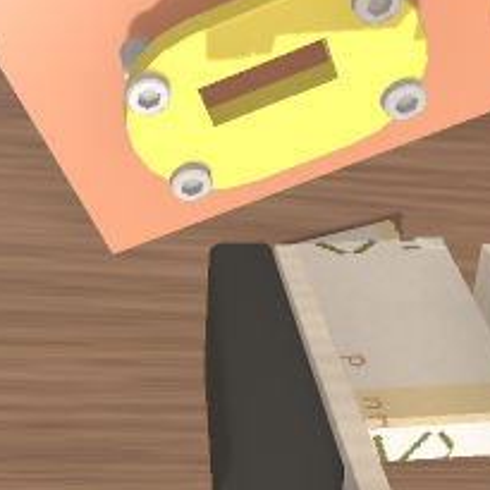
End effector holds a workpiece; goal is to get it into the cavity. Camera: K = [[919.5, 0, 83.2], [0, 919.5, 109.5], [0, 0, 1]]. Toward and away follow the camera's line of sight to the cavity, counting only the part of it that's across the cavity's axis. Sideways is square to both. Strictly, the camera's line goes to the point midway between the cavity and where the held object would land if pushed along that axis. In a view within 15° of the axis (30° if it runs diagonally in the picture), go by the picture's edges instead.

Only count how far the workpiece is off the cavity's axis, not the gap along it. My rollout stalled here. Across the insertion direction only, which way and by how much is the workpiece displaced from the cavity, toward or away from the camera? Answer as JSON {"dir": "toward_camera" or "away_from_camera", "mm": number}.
{"dir": "away_from_camera", "mm": 0.7}

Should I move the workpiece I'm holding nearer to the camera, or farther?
I should move it nearer.

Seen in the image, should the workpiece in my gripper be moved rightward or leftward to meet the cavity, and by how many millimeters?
Leftward, 0.7 mm

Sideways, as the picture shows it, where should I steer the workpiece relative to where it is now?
Further left

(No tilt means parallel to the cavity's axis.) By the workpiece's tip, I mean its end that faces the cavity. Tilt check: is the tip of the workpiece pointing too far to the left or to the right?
right

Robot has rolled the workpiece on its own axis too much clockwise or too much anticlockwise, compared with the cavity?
clockwise

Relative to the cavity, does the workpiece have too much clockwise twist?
Yes.

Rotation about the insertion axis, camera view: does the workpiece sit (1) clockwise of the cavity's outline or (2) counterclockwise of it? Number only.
1
